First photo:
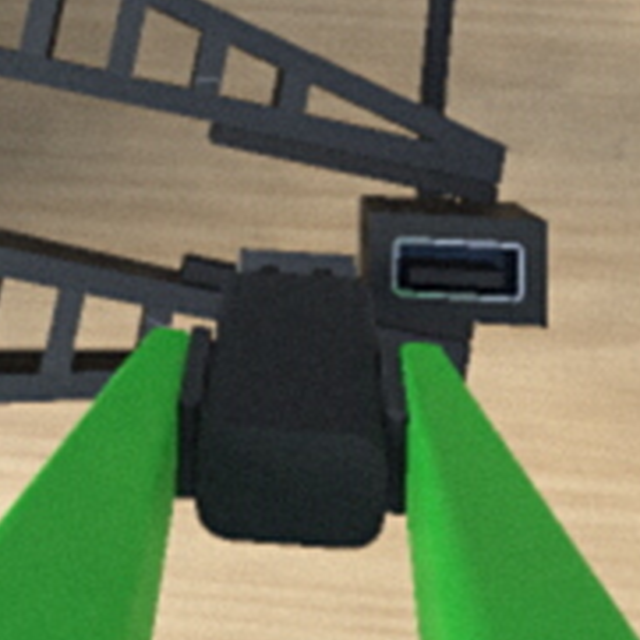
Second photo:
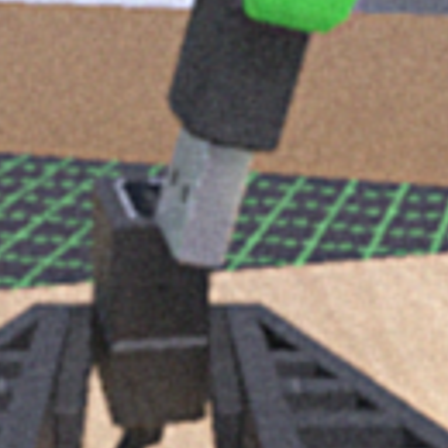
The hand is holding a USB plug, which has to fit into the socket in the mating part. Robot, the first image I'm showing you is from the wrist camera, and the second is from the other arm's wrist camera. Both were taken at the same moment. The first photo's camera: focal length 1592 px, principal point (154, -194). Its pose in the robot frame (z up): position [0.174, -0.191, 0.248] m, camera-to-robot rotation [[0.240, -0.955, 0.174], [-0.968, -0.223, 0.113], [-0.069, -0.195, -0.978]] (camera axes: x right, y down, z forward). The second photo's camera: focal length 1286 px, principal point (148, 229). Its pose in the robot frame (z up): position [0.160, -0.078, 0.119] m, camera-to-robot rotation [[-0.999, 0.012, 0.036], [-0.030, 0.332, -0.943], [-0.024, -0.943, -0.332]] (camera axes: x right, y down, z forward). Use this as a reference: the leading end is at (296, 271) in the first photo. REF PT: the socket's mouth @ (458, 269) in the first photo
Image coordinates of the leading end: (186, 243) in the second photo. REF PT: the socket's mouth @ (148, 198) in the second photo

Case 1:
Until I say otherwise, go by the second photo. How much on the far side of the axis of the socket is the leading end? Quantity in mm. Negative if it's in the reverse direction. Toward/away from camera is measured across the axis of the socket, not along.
-16.1
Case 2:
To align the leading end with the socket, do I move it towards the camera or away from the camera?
away
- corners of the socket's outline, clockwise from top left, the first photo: (397, 241), (520, 247), (519, 298), (396, 291)
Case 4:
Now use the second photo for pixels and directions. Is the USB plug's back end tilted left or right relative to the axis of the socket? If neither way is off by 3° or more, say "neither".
right
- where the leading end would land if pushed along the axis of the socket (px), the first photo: (296, 270)
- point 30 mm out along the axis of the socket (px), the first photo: (496, 314)
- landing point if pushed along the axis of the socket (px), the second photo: (186, 249)
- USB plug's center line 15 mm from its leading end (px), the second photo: (227, 98)
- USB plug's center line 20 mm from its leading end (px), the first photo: (294, 352)
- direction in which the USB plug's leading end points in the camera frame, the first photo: [0.10, -0.08, 0.99]
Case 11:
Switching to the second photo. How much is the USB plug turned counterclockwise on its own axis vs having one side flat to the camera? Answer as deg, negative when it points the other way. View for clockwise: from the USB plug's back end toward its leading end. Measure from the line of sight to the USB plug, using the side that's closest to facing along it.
16
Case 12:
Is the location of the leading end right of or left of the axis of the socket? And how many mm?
4.1 mm right
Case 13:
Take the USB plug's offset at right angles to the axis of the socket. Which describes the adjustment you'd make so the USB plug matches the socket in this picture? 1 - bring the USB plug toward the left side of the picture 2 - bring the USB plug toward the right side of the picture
1
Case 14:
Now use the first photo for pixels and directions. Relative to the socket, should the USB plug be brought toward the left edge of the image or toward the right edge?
It should be brought toward the right edge.
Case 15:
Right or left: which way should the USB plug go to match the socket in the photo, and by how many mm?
Right, 16.6 mm
